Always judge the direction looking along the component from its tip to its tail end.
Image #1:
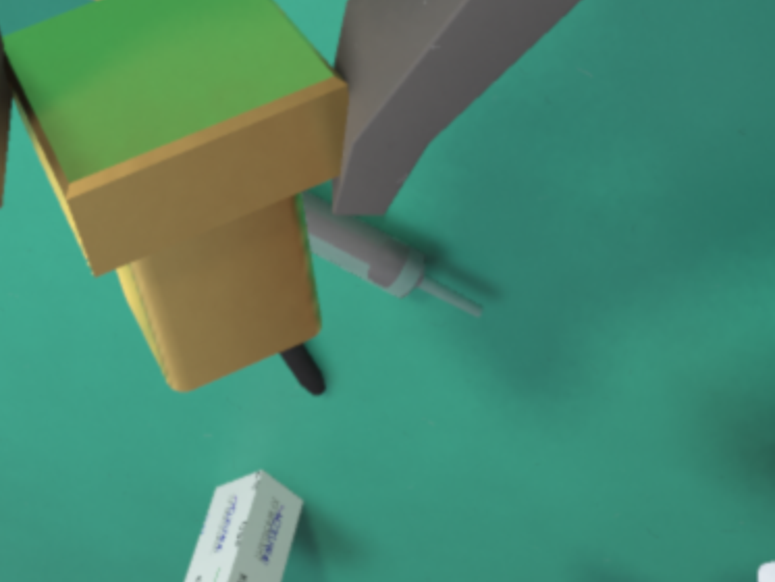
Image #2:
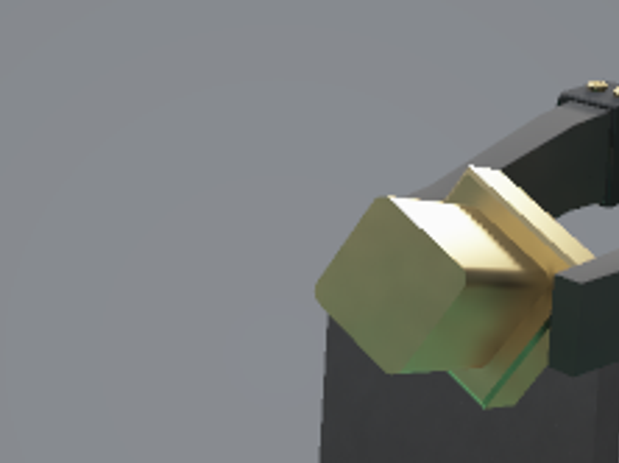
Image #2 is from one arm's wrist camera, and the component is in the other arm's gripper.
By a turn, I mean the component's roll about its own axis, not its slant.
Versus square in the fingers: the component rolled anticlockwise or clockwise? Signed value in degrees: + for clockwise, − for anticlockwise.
23
